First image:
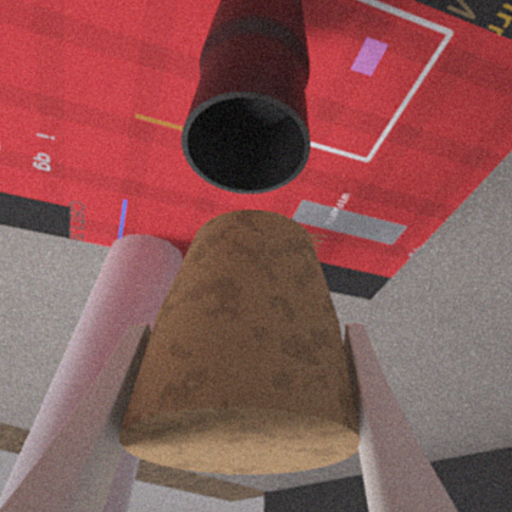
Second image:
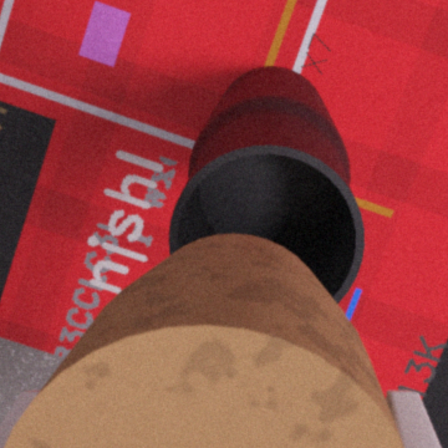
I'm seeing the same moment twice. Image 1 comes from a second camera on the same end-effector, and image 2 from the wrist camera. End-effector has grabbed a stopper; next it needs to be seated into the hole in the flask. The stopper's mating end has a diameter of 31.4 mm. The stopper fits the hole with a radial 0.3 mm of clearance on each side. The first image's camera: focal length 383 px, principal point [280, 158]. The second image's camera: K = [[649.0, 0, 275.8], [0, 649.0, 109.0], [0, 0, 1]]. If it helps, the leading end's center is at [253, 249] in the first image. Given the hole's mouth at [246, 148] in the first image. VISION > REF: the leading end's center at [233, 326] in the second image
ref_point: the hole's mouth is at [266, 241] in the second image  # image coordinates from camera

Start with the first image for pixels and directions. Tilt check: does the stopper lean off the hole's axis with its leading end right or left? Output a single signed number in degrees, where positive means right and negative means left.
0
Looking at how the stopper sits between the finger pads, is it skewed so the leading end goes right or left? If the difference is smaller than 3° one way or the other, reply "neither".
neither
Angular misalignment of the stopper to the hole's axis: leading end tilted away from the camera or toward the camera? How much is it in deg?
Toward, 1°
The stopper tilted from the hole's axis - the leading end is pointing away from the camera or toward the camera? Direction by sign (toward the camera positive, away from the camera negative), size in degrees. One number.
1
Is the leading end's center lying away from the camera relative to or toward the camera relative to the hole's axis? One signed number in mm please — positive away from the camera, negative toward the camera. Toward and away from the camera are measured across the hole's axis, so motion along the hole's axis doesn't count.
0
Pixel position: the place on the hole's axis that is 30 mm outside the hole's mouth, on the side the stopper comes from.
[236, 235]
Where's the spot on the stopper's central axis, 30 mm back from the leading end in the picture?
[243, 418]
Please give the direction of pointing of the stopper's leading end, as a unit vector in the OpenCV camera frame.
[0.00, -0.65, 0.76]
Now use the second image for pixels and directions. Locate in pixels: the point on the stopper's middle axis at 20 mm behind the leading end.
[220, 421]
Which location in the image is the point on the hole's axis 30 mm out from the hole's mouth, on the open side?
[263, 321]
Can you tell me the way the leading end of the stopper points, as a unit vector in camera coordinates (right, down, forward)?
[0.00, -0.14, 0.99]
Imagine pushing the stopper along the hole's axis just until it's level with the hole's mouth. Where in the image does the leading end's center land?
[245, 237]
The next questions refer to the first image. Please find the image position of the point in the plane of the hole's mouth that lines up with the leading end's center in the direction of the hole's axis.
[260, 150]
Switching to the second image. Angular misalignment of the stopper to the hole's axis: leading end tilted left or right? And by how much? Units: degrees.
0°
